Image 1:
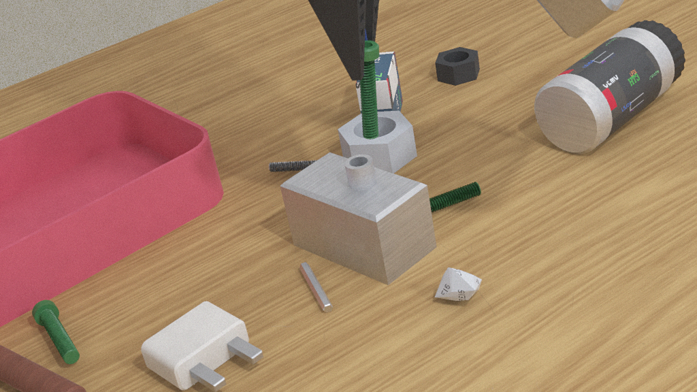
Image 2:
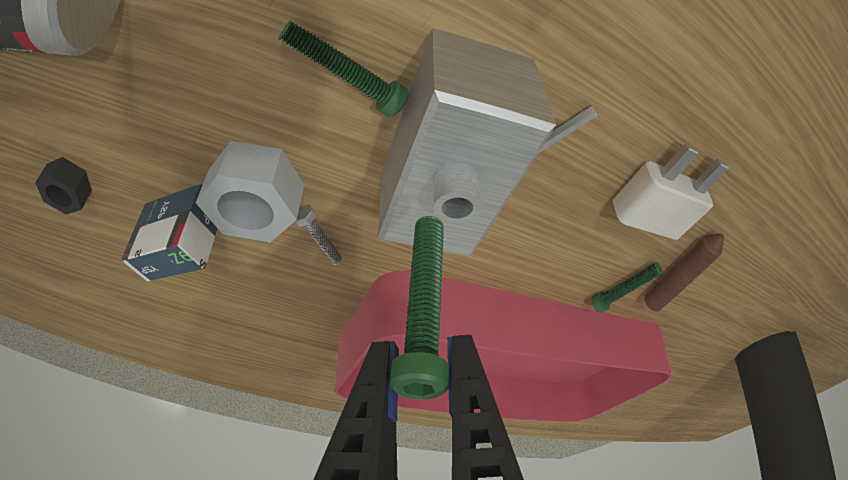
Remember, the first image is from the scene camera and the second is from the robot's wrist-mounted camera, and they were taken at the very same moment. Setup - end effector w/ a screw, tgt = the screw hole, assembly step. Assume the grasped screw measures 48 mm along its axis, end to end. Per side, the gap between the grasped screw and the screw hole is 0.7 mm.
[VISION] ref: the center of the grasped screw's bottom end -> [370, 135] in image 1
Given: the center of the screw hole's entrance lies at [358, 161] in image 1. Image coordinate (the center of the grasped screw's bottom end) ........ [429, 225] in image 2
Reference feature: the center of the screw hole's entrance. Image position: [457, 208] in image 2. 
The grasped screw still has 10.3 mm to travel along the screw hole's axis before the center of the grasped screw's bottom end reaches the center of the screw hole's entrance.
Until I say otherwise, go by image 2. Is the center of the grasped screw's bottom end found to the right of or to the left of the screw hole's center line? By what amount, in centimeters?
left, 0.8 cm

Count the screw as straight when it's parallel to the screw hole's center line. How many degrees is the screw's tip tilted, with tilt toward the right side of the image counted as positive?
3°

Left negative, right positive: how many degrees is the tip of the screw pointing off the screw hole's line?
3°

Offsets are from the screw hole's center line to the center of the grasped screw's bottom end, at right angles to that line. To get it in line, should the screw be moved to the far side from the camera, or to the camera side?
To the far side from the camera, 5 mm.

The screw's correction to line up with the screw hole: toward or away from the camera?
Away

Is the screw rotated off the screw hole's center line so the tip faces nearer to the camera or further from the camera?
further

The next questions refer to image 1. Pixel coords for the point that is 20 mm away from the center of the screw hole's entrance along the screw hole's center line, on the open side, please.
[351, 126]

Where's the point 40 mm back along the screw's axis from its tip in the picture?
[366, 61]

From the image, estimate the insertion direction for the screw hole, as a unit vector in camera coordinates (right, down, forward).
[0.17, 0.84, 0.52]

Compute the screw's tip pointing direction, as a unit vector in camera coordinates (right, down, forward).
[0.06, 0.85, 0.52]

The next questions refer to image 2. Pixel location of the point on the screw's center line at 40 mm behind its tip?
[421, 356]

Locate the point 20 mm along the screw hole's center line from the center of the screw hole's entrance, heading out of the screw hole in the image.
[460, 264]

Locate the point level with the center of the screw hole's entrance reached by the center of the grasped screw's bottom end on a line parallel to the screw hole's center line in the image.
[429, 197]

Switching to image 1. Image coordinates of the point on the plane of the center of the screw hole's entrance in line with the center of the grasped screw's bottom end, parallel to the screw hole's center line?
[374, 153]

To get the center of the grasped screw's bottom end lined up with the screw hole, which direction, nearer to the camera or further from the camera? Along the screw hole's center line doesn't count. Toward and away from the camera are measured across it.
nearer
